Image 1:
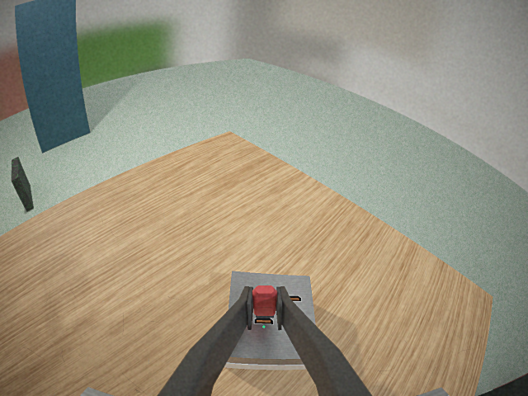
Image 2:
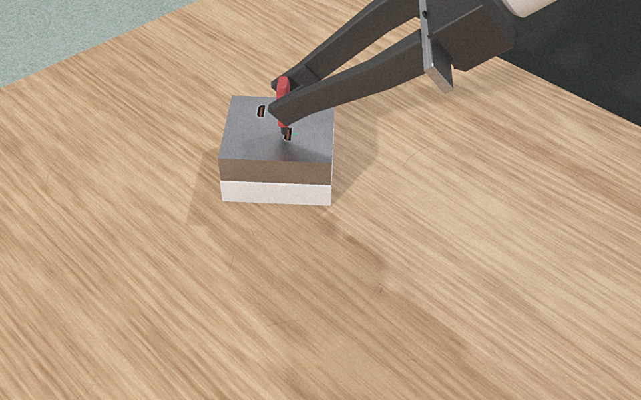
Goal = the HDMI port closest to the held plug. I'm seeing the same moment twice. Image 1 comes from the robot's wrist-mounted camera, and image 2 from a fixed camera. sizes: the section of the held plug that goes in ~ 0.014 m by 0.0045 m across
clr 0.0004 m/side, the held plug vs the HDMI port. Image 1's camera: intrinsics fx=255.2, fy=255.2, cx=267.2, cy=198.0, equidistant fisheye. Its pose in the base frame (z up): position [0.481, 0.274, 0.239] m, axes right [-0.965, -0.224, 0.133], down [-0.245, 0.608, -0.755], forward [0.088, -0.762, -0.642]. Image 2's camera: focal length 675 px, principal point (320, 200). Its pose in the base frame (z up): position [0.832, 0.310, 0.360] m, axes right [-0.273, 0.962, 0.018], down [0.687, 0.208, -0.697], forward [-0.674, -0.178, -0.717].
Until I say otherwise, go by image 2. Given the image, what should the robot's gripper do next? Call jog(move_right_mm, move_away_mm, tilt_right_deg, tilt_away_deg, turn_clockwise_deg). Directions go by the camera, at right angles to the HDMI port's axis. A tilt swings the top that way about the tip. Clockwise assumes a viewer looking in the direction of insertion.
jog(2.2, -0.3, 1, 7, 0)
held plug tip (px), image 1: (264, 315)
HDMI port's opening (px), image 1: (263, 320)
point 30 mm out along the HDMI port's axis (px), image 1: (268, 305)
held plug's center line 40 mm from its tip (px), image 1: (264, 292)
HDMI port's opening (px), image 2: (288, 134)
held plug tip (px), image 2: (284, 128)
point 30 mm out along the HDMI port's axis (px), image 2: (287, 100)
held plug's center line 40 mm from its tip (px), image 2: (283, 87)
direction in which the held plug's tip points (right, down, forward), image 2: [-0.01, 0.60, 0.80]
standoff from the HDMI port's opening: 5.4 mm
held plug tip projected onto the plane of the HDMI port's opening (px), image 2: (284, 133)
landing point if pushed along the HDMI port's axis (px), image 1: (263, 318)
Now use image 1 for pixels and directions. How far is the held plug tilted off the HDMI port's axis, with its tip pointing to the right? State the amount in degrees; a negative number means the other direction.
7
